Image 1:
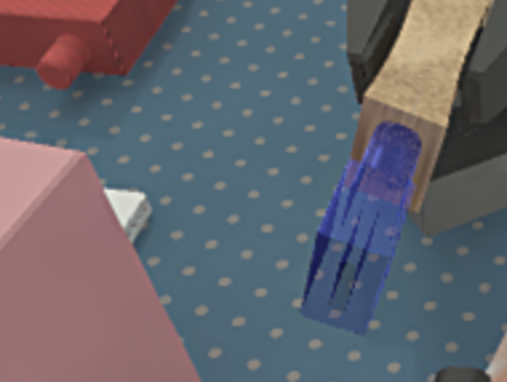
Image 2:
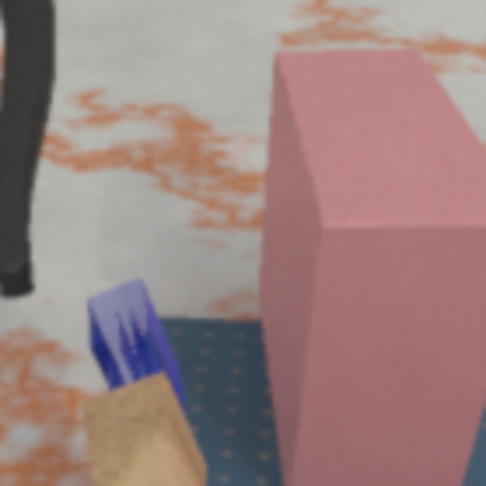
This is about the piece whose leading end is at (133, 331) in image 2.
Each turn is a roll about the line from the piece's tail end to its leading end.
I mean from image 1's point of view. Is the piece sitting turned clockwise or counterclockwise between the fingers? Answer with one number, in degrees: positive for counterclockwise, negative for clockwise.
-19
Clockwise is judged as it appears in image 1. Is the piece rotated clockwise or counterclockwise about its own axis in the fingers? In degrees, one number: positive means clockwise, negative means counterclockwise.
+19
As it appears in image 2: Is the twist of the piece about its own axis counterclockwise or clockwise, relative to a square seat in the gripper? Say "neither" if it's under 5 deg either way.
Counterclockwise
